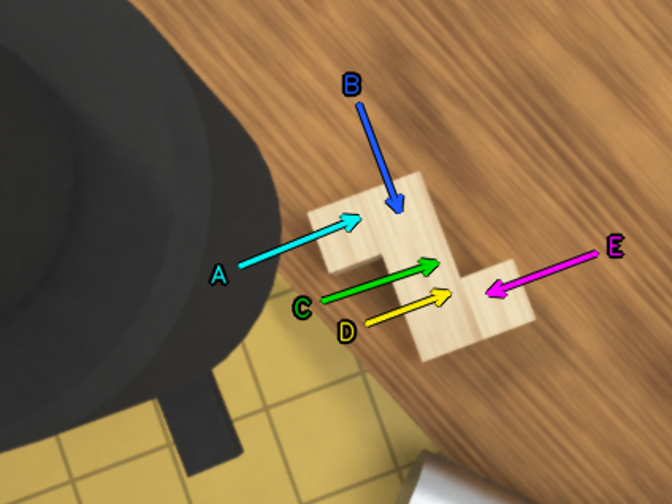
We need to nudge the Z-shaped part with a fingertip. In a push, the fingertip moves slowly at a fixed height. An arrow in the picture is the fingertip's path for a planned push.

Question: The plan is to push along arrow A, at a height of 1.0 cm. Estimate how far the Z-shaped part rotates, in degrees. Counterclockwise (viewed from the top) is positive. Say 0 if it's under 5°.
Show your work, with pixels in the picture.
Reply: The push goes from (240, 265) to (357, 218).
In the picture, it goes mostly right.
The center of mass is at (420, 267).
The push's line passes above the center of mass.
Pushing right, above the center of mass, turns it clockwise.
Answer: -15
